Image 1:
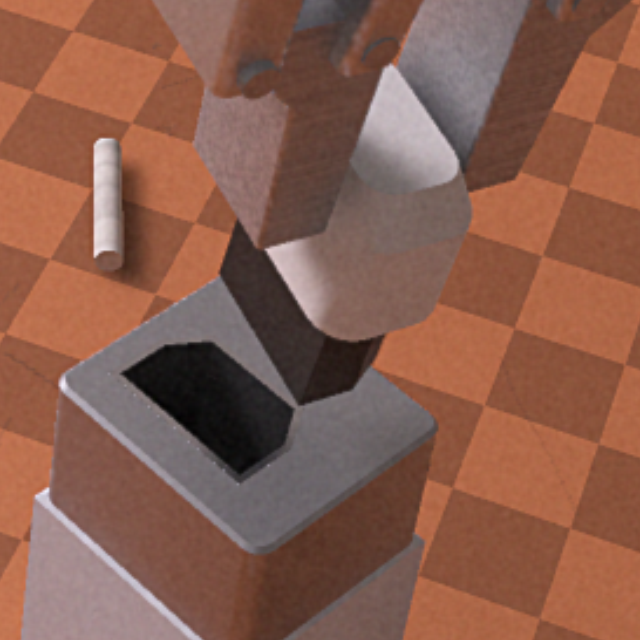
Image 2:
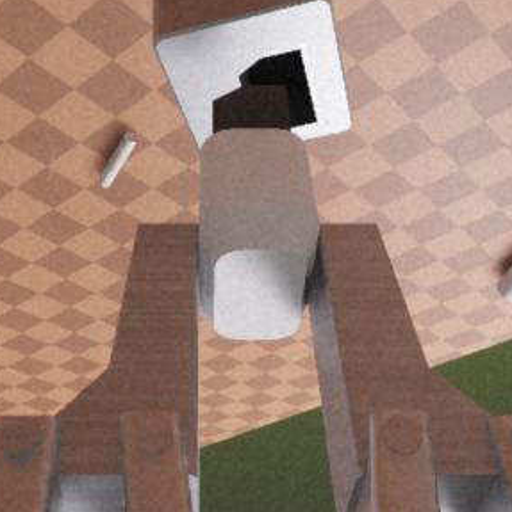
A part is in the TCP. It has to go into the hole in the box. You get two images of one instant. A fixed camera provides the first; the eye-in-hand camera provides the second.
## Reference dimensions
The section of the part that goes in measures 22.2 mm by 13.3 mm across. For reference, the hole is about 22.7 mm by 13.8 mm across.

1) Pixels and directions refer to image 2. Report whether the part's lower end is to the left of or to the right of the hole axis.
left
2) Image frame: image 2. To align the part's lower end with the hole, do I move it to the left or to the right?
right
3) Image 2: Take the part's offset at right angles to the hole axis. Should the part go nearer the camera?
No
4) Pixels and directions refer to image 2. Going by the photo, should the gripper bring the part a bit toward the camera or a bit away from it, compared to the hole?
A bit away from the camera, 6 mm.
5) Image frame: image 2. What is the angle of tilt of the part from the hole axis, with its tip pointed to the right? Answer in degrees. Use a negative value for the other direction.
1
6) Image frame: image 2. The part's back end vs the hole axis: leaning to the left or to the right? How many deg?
1° left
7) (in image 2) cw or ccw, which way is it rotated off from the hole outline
cw
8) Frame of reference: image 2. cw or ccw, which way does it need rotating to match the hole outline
ccw
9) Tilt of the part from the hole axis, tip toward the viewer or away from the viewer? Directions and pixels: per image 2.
away
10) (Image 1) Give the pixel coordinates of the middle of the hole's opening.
(216, 399)
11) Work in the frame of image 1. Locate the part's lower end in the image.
(301, 327)
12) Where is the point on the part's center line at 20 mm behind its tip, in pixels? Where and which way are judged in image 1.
(338, 228)
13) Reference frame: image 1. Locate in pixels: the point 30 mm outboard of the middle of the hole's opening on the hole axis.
(241, 236)
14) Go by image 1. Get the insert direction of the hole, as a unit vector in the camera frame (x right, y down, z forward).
[-0.09, 0.78, 0.62]
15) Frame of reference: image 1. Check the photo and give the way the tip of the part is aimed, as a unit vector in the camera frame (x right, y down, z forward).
[-0.19, 0.70, 0.69]
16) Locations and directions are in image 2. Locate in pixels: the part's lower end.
(246, 131)
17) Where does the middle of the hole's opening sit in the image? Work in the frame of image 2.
(277, 94)
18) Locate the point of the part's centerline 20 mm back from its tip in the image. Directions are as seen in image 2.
(251, 204)
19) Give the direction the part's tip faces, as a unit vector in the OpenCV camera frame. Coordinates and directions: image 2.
[0.00, -0.66, 0.75]
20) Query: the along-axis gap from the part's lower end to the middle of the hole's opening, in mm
15
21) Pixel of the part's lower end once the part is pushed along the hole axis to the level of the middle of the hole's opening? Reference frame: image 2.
(240, 79)
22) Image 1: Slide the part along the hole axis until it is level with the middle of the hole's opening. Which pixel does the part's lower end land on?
(287, 406)
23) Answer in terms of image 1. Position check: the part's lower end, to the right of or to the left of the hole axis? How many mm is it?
9 mm right
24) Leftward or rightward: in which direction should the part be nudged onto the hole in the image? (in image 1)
Leftward
